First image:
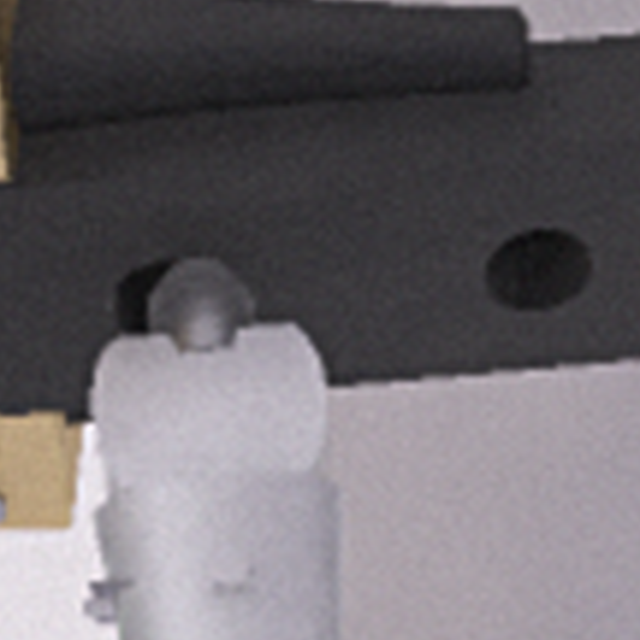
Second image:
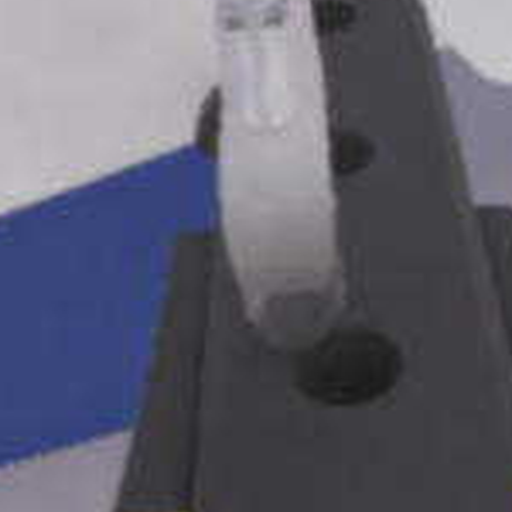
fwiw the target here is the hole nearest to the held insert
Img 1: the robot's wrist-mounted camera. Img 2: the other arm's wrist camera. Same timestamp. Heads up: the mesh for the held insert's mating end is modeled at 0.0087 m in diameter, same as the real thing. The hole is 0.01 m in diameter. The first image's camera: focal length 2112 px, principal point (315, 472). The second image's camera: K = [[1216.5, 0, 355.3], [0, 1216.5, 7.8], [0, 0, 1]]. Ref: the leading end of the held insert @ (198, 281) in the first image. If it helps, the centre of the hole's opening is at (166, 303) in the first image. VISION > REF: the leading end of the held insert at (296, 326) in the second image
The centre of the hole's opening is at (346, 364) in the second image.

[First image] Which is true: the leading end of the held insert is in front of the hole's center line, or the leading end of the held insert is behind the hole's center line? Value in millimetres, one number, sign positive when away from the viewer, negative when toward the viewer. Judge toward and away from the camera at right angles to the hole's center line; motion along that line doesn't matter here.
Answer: -4.2
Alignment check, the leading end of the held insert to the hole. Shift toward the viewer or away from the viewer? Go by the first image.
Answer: Away
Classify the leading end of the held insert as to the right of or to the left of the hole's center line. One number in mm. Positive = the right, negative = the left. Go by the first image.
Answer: 3.0
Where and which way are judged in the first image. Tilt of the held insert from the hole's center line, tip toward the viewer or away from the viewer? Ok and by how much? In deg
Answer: 0°
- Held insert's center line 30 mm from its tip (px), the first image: (222, 535)
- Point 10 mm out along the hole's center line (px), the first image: (172, 380)
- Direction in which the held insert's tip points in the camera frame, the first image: [-0.10, -0.72, 0.68]
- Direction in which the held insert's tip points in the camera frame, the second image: [0.06, 0.89, 0.45]
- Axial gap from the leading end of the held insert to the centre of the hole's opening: 2.2 mm
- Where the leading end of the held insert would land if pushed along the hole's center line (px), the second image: (298, 344)
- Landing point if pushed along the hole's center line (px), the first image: (196, 265)
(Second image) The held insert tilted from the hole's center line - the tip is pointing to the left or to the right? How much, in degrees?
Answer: 0°
